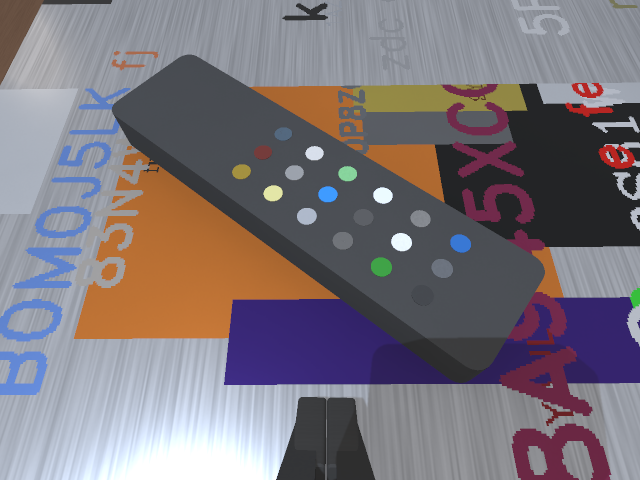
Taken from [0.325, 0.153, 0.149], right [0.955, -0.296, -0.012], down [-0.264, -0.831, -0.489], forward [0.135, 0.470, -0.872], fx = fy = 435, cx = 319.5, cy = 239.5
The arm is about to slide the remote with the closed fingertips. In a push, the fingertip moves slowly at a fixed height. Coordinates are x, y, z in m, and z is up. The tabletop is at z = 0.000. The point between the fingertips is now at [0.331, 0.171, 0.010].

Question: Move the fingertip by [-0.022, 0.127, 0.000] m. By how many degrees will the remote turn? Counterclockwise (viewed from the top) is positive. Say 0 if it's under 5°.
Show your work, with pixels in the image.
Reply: The push goes from [326, 410] to [188, 128].
In the image, it goes mostly up.
The center of mass is at [303, 192].
The push's line passes left of the center of mass.
Pushing up, left of the center of mass, turns it clockwise.
Answer: -12
